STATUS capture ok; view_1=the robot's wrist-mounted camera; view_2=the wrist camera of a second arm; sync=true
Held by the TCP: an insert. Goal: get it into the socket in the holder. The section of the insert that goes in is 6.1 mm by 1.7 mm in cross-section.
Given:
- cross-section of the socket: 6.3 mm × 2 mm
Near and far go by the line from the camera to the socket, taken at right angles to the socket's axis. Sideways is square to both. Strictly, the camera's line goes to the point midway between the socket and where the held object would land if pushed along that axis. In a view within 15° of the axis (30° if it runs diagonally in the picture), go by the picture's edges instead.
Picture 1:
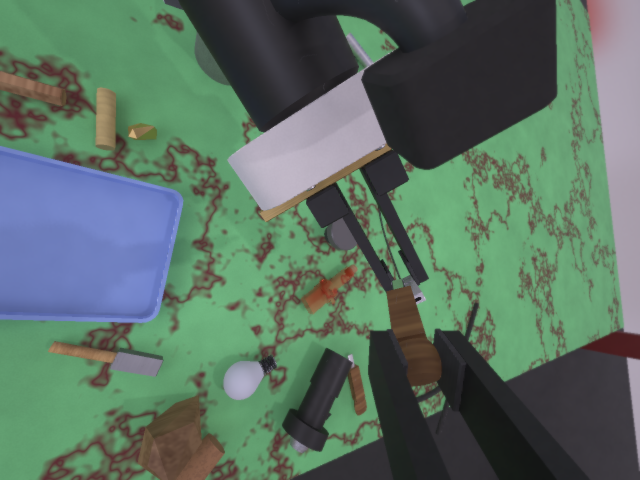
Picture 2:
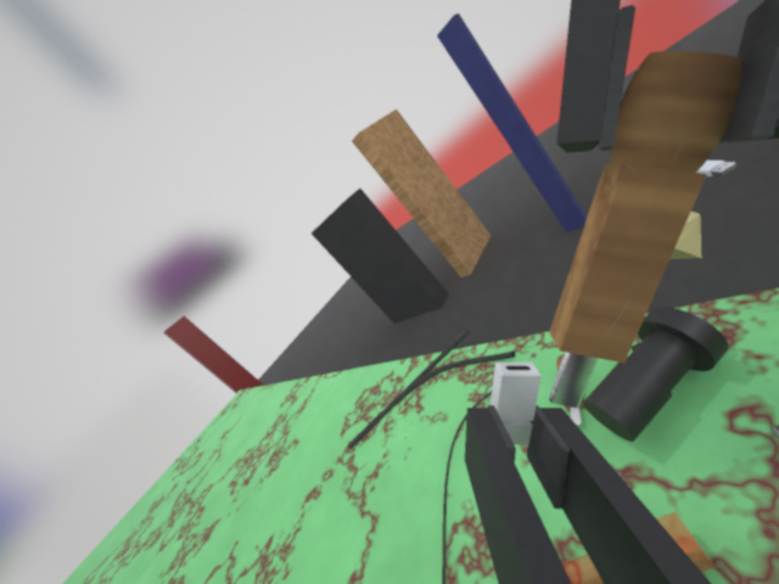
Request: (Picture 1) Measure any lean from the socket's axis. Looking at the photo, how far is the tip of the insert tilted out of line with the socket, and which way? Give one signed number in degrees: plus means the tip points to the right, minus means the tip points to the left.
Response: 7.2°
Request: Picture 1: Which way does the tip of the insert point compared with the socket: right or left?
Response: Right
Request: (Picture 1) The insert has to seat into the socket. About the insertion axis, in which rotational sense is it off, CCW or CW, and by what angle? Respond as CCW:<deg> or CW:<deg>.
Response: CW:9.3
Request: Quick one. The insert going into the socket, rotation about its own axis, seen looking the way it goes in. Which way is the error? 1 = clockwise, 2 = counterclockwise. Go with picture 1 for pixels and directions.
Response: 1
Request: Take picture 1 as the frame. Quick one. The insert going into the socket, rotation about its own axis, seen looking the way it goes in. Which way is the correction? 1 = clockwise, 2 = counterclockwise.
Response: 2
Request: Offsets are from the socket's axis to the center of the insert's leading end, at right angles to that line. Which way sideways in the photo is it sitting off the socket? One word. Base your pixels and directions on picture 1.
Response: left
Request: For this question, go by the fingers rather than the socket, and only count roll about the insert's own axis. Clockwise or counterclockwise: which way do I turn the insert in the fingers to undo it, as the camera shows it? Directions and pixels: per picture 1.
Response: clockwise
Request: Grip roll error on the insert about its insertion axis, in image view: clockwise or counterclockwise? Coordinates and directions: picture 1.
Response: counterclockwise
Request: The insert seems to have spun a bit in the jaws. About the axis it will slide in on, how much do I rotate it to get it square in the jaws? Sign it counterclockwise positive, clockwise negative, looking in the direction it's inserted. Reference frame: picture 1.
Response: -21.6°
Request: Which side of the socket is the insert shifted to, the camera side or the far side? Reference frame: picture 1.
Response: The camera side, 15.7 mm.
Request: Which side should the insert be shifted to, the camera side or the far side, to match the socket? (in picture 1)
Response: The far side, 15.7 mm.
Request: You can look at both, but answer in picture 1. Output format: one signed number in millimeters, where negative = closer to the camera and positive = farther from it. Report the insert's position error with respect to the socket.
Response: -15.7
